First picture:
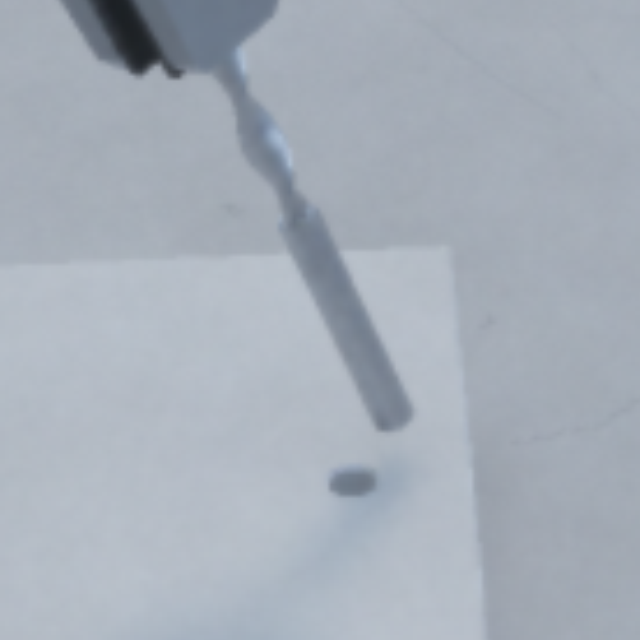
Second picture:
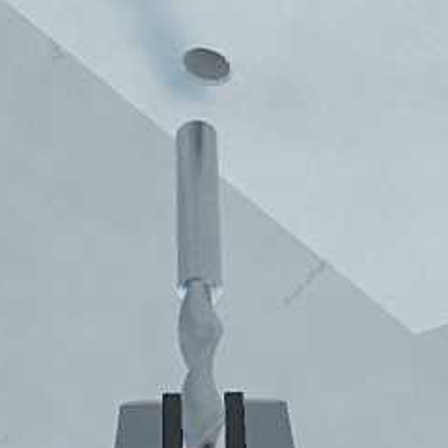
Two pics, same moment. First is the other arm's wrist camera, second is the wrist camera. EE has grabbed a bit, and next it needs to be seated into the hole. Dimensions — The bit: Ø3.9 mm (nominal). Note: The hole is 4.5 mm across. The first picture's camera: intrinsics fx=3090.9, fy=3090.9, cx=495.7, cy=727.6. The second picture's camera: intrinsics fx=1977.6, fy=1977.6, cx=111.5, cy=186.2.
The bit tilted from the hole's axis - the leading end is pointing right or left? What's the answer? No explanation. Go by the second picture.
left
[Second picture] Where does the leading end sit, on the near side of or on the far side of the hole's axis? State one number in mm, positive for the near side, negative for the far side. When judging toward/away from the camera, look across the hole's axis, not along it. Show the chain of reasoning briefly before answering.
The second picture: leading end at (196, 134), hole at (205, 67)
The first picture: leading end at (396, 421), hole at (352, 480)
Let g be the gap along the axis, d the offset away from the second picture's camera, and s the offset to the right in the second picture
s ≈ 1.1 mm
In the second picture it looks 6.3 mm out along the axis: 0.77 g + 0.64 d = 6.3
In the first picture it looks 4.3 mm across the axis (right is positive): 0.85 d - 0.53 s = 4.3
Solving: g = 3.4 mm, d = 5.7 mm
So: -5.7
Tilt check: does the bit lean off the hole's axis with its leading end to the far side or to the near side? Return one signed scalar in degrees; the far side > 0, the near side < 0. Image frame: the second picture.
+17
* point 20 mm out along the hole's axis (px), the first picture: (342, 288)
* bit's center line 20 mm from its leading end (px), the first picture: (309, 241)
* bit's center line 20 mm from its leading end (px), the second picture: (199, 273)
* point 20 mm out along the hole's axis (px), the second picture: (151, 234)
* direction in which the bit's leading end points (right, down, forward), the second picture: [0.02, -0.63, 0.78]
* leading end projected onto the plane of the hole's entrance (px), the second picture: (205, 107)
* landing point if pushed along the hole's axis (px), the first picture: (397, 453)
